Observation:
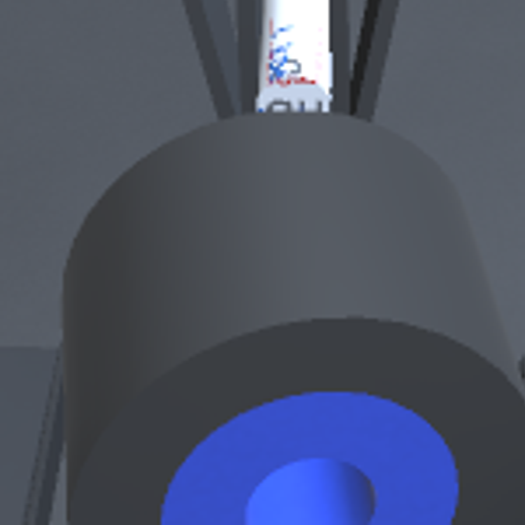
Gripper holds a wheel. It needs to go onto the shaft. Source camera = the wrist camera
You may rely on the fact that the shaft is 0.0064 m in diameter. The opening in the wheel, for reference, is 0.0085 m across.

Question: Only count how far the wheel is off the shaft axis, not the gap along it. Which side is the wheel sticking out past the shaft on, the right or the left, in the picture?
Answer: left

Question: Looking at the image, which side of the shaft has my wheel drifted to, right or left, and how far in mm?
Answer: Left, 1.3 mm

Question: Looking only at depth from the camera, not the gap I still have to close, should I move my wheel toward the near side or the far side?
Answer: Toward the far side.

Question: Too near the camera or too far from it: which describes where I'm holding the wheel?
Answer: Too near the camera.

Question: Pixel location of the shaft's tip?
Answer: (293, 106)

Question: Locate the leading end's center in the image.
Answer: (270, 275)

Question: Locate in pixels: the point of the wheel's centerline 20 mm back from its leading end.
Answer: (307, 488)

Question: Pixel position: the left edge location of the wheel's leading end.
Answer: (61, 291)

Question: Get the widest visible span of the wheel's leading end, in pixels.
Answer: 416 px

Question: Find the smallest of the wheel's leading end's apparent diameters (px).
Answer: 324 px

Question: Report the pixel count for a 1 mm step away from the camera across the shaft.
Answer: 9.6

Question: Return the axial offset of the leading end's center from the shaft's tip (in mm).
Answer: 21.9 mm

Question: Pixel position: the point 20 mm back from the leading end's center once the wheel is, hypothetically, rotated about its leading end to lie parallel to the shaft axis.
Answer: (260, 491)

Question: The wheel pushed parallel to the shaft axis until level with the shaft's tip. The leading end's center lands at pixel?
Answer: (279, 96)
